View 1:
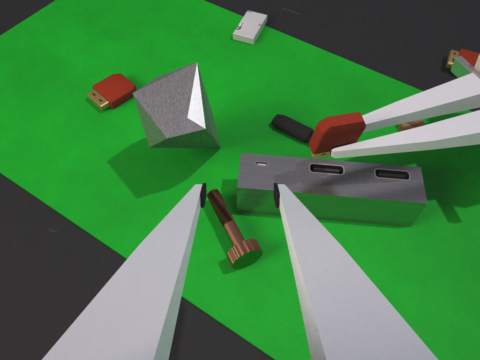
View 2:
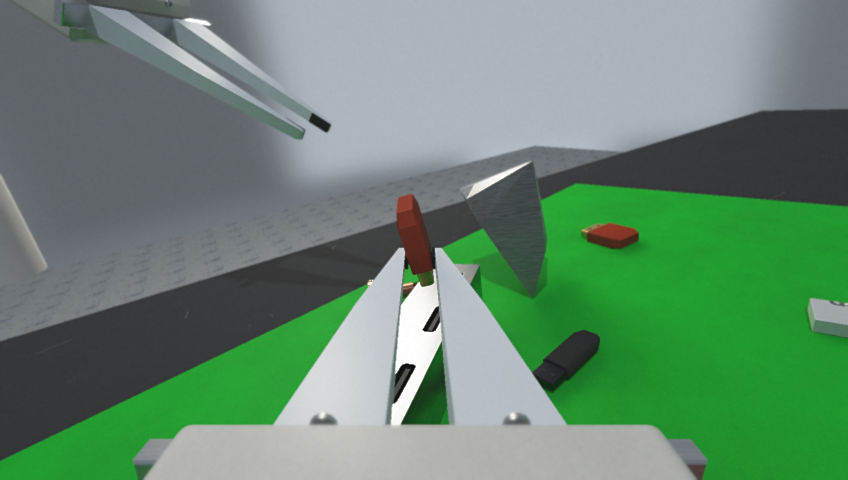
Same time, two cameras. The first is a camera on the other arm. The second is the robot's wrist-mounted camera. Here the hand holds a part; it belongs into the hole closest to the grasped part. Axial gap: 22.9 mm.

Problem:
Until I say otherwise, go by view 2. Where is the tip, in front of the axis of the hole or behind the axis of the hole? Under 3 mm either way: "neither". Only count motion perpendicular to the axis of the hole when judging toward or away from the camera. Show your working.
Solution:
View 2: tip at [426, 274], hole at [435, 318]
View 1: tip at [327, 151], hole at [326, 169]
Let g be the gap along the axis, d the offset away from view 2's camera, and s the offset to the right in view 2
s ≈ -1.1 mm
In view 2 it looks 21.7 mm out along the axis: 0.85 g + 0.52 d = 21.7
In view 1 it looks 11.3 mm out along the axis: 0.62 g - 0.47 d + 0.63 s = 11.3
Solving: g = 22.8 mm, d = 4.5 mm
=> Behind
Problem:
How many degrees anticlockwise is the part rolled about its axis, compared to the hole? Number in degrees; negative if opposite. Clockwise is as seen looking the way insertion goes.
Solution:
20
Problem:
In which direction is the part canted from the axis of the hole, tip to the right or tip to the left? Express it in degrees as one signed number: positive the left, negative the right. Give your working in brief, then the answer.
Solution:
Tip at [426, 274]
30 mm back along its center line: [409, 219]
If it were straight, that would be at [418, 216]
The difference has a component of 9.1 px to the left
At about 2.16 px/mm, that's 9.1 / 2.16 = 4.2 mm
Its tail end leans asin(4.2 / 30) = 8° that way, so its tip points to the right
=> -8
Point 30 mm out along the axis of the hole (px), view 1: [334, 142]
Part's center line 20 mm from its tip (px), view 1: [336, 135]
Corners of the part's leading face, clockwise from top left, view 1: [309, 150], [341, 145], [345, 153], [313, 159]
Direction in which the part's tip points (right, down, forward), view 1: [-0.10, 0.47, 0.88]
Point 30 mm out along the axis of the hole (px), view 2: [427, 264]
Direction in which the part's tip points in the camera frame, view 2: [0.27, 0.88, 0.40]
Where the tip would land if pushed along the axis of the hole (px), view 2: [432, 314]
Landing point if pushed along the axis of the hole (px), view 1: [321, 171]
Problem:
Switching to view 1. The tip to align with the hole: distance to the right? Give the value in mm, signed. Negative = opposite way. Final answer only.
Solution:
2.8
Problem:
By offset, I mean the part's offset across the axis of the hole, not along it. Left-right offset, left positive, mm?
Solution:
2.8 mm
